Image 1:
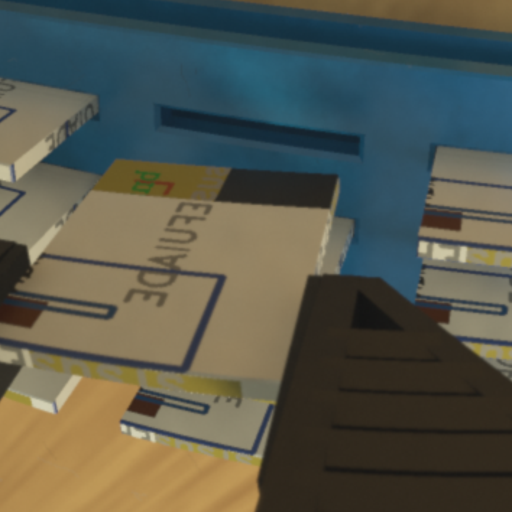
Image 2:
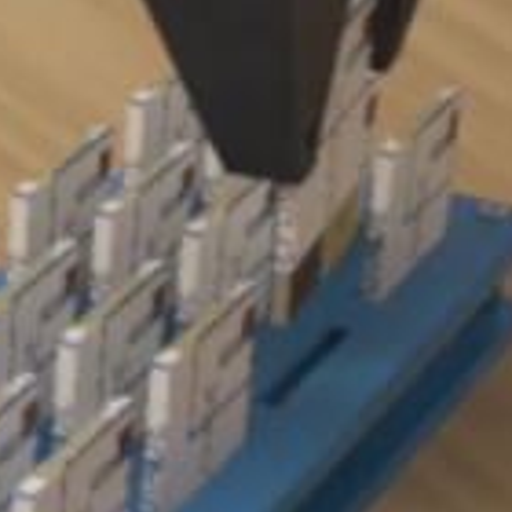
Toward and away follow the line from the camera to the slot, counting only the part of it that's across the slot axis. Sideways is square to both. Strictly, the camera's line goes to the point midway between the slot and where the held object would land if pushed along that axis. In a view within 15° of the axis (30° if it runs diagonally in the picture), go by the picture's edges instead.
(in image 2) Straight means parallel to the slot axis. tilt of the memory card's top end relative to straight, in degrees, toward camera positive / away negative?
+5°
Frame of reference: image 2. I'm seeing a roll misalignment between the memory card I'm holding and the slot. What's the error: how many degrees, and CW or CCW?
3° CCW
